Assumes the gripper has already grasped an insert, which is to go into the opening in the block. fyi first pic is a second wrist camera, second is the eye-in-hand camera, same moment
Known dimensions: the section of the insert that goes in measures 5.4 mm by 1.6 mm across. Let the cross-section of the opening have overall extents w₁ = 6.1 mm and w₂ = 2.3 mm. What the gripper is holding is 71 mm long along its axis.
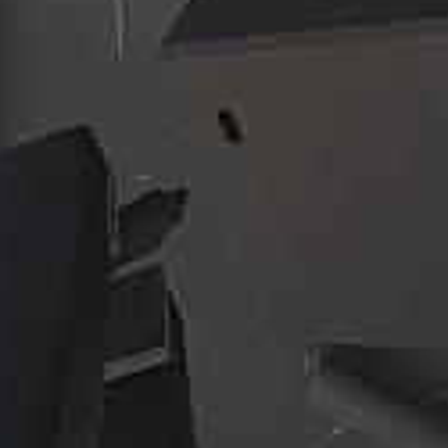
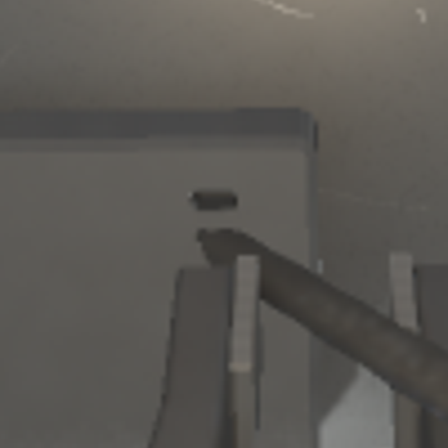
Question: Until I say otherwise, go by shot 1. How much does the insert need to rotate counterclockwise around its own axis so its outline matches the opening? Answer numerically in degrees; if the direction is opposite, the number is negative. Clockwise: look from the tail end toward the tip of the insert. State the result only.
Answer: 28

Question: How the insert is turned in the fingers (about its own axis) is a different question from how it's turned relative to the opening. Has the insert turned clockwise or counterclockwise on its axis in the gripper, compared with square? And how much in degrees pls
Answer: Clockwise, 27°

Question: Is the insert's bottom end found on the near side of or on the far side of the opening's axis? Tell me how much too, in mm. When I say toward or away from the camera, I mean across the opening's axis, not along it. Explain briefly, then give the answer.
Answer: Shot 1: tip at [179, 205], opening at [229, 127]
Shot 2: tip at [214, 240], opening at [214, 201]
Let g be the gap along the axis, d the offset away from shot 1's camera, and s the offset to the right in shot 1
s ≈ -1.1 mm
In shot 1 it looks 12.0 mm out along the axis: 0.7 g + 0.71 d = 12.0
In shot 2 it looks 1.2 mm across the axis (right is positive): -0.91 d - 0.42 s = 1.2
Solving: g = 18.0 mm, d = -0.8 mm
So: Near side, 0.8 mm

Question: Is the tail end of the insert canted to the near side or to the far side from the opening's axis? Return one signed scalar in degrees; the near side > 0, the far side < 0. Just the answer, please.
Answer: 18
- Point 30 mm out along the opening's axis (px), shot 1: [152, 277]
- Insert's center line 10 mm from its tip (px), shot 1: [139, 227]
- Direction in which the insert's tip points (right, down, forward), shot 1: [0.54, -0.24, 0.81]
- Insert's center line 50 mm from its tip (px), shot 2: [417, 368]
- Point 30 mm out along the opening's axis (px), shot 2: [194, 278]
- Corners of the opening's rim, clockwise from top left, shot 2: [191, 192], [236, 192], [236, 209], [191, 210]
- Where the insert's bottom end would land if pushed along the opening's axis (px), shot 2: [224, 198]
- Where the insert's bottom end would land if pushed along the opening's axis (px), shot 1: [224, 120]
